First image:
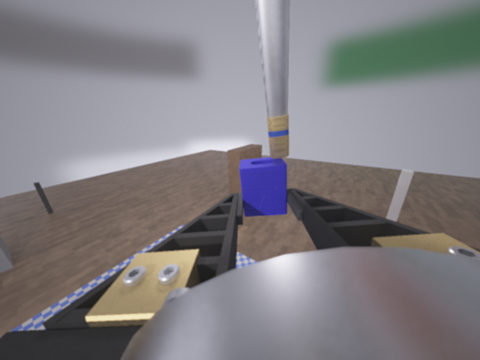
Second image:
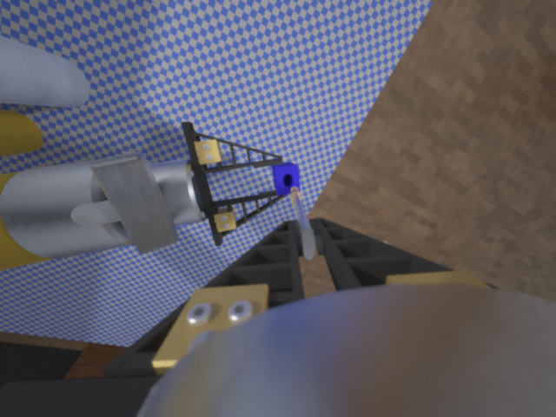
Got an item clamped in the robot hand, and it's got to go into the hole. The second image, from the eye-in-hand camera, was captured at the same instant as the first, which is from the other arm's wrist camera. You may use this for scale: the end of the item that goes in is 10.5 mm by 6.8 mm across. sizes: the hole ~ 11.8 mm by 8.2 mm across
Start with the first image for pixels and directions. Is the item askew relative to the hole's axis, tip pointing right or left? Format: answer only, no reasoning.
right
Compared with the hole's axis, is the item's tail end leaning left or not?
yes
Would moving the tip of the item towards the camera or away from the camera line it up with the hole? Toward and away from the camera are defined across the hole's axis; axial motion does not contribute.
towards
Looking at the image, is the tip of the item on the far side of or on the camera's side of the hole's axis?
far side
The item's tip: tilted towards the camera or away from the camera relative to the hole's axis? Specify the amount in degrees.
9 degrees away
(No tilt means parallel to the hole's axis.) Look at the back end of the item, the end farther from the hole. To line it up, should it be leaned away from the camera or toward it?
Away
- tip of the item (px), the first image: [279, 155]
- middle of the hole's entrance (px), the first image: [261, 162]
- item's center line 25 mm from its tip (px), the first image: [277, 107]
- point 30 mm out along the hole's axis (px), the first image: [257, 101]
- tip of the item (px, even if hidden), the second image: [294, 192]
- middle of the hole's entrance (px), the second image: [288, 180]
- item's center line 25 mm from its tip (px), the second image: [296, 200]
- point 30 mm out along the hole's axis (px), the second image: [296, 189]
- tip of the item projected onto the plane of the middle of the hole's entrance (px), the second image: [294, 191]
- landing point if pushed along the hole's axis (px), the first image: [279, 158]
